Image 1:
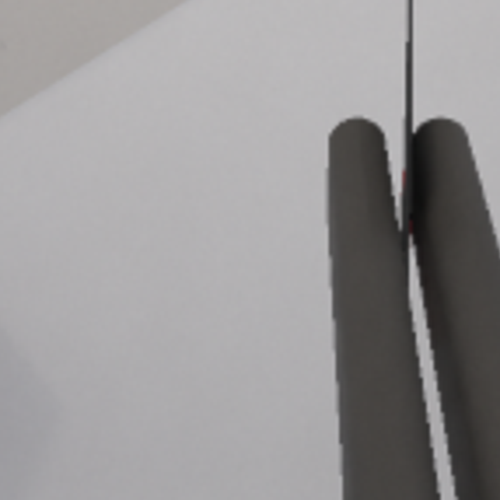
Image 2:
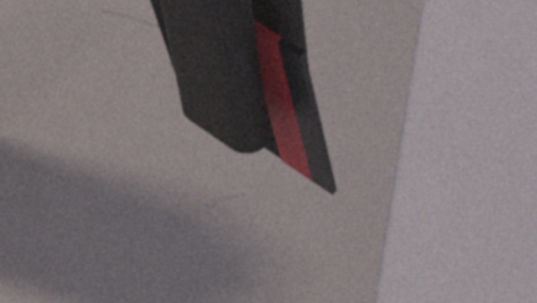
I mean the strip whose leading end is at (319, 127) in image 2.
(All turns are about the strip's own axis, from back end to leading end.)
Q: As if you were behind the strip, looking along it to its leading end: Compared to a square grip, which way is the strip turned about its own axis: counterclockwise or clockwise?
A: Clockwise
